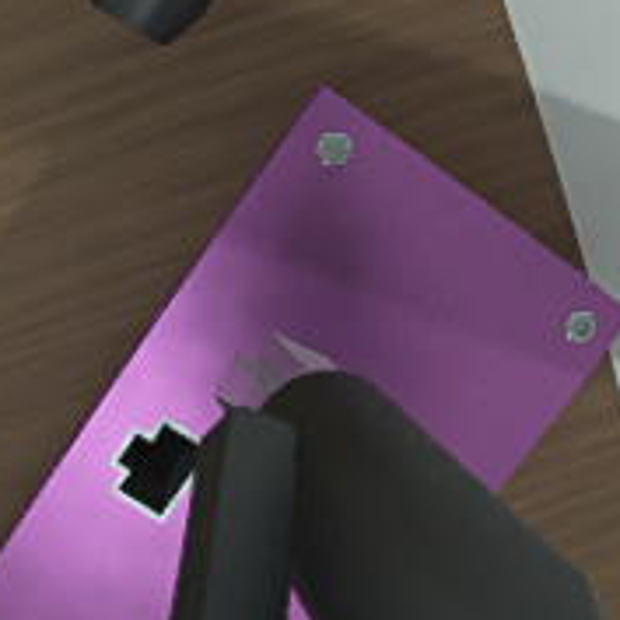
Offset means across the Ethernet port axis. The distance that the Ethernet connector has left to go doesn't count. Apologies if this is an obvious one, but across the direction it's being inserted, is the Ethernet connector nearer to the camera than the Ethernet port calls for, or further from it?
nearer

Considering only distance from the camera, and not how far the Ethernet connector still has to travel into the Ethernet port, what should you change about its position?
Move it farther from the camera

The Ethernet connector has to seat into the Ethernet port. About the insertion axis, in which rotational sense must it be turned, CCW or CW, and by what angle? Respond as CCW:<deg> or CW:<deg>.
CW:5

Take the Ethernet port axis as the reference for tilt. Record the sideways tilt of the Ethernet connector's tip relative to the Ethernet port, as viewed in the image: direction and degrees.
Left, 15°

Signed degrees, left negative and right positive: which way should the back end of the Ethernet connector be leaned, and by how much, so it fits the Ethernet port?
-15°

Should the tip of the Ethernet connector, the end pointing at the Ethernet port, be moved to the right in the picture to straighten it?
Yes

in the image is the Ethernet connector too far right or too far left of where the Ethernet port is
too far right

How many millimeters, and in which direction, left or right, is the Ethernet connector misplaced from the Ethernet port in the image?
11 mm, right

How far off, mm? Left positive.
-11 mm
